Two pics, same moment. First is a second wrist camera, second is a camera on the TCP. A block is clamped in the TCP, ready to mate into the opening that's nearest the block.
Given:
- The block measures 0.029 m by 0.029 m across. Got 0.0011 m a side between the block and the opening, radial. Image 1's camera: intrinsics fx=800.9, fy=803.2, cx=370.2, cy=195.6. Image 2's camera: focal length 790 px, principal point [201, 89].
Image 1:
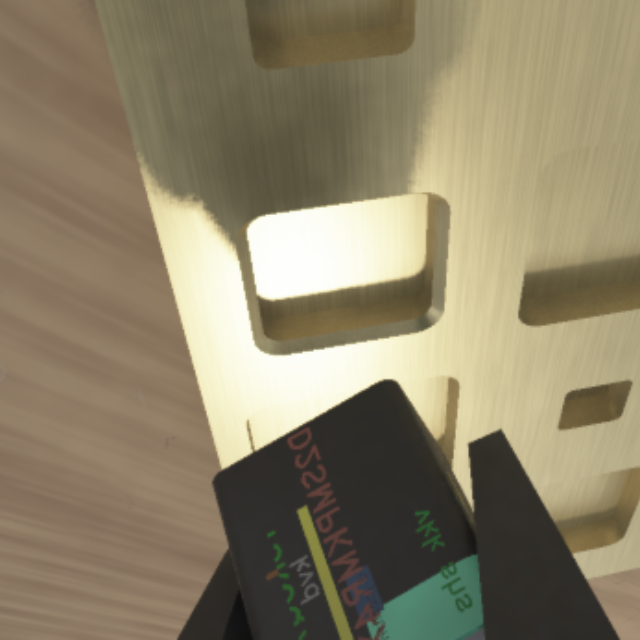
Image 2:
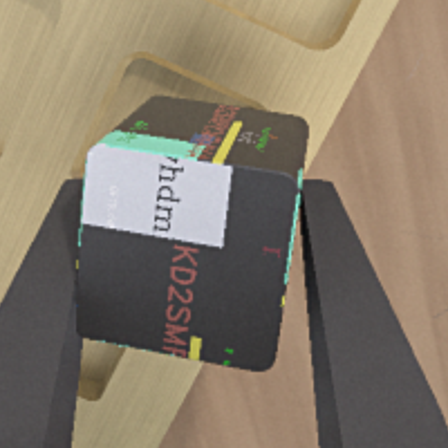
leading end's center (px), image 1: [336, 466]
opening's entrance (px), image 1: [347, 279]
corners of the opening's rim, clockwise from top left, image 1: [244, 227], [440, 198], [433, 323], [266, 352]
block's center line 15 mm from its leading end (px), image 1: [373, 560]
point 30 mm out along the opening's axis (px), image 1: [384, 432]
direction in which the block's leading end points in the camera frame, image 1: [-0.37, -0.61, 0.70]
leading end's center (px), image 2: [217, 184]
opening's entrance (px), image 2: [169, 149]
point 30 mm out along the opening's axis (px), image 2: [162, 207]
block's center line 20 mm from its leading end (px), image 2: [198, 224]
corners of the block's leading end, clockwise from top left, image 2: [145, 92], [311, 117], [288, 274], [130, 246]
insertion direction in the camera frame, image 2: [0.01, -0.27, 0.96]
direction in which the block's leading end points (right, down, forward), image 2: [0.17, -0.19, 0.97]
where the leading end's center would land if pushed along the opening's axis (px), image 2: [216, 131]
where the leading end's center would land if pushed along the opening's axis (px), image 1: [309, 316]

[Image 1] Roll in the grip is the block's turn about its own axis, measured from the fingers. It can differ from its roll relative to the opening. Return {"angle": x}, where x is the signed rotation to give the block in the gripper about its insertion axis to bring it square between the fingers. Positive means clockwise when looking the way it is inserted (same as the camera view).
{"angle": -6.2}

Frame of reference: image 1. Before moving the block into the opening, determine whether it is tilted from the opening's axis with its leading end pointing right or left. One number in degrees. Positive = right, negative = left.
-10.2

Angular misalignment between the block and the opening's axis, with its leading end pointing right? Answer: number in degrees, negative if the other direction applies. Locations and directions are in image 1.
-10.2

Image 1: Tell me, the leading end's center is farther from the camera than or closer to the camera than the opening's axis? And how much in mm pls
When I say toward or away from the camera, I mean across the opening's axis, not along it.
7.2 mm farther

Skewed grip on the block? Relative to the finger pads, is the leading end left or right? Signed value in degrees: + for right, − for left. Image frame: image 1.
-9.3

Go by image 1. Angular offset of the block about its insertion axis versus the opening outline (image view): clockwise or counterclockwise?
counterclockwise

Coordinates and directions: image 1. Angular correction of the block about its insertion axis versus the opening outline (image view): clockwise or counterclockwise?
clockwise

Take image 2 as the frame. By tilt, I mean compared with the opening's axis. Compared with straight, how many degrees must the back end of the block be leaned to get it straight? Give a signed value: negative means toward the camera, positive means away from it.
+3.7°
